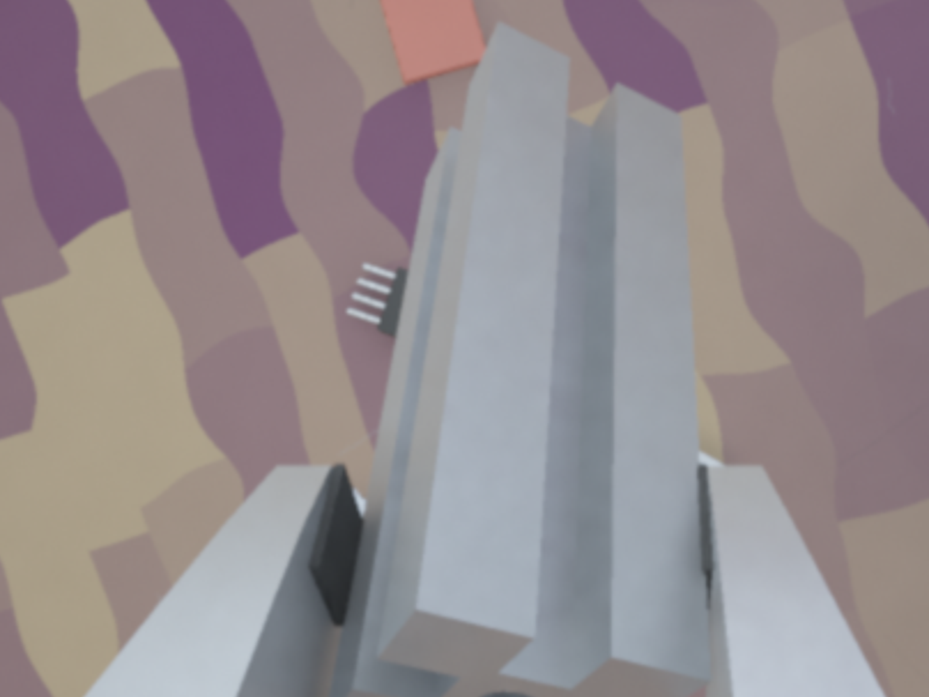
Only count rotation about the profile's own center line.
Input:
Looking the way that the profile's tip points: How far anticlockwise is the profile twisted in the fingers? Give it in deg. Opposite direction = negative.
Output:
-29

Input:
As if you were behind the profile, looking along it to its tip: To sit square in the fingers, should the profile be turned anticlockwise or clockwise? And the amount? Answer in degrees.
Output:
29° anticlockwise

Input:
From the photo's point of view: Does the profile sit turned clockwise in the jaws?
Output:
Yes
